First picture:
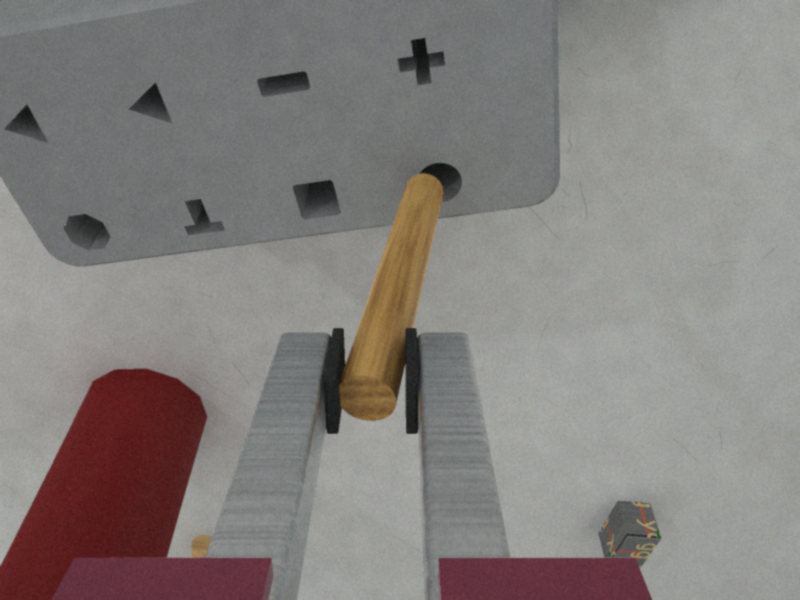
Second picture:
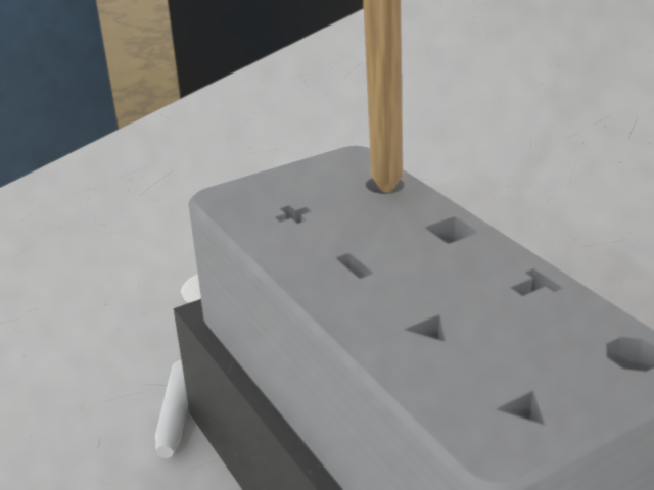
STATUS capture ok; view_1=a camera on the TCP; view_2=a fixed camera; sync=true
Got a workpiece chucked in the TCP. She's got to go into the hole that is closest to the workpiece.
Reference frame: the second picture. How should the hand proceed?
Tilt the workpiece's rear end 10 deg away from the camera, pivoting on its tip. Shift the workpiece 0.003 m away from the camera. Then guide it straight in.
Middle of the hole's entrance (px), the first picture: (439, 183)
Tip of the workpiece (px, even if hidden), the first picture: (427, 181)
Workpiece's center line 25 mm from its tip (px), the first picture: (413, 230)
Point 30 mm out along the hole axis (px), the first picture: (444, 255)
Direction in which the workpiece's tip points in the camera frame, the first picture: [0.15, -0.56, 0.82]
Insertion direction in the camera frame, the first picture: [0.01, -0.64, 0.77]
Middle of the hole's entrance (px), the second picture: (384, 184)
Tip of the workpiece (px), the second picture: (387, 188)
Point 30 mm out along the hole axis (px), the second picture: (385, 87)
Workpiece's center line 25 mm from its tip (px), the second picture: (385, 115)
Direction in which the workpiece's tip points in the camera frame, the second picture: [0.07, 0.75, 0.66]
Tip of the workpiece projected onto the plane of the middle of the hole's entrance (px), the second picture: (387, 189)
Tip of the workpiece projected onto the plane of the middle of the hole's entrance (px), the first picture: (426, 180)
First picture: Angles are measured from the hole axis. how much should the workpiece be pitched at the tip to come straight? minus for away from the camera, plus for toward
+6°
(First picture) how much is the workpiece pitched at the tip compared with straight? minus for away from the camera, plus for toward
-6°
